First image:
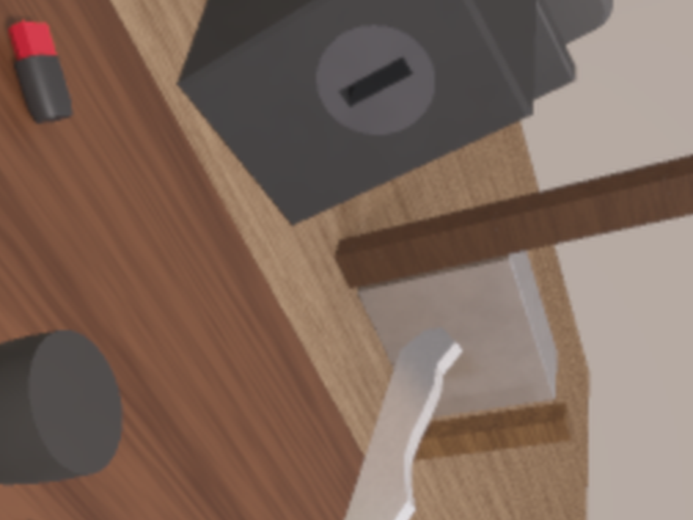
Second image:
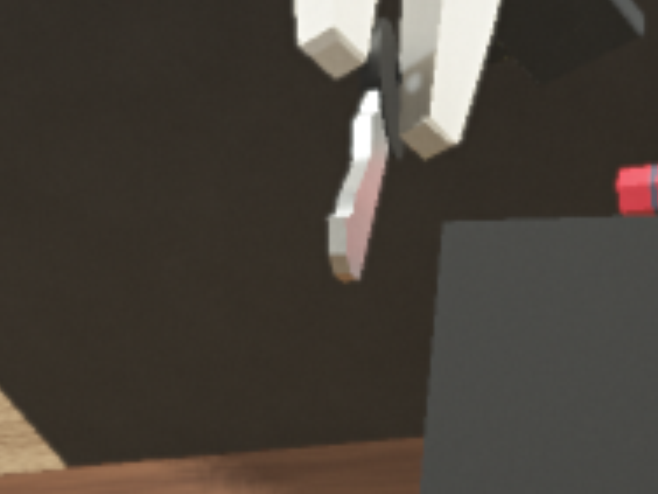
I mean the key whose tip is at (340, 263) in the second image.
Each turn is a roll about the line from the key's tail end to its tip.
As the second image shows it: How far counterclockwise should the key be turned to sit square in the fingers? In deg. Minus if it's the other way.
30.6

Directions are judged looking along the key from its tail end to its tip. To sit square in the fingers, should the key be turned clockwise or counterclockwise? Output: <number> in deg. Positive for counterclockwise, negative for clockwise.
-30.6

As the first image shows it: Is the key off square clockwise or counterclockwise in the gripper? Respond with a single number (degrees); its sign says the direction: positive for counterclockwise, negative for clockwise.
30.6

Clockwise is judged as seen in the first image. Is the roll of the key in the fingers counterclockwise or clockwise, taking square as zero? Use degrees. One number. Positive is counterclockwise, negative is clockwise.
30.6
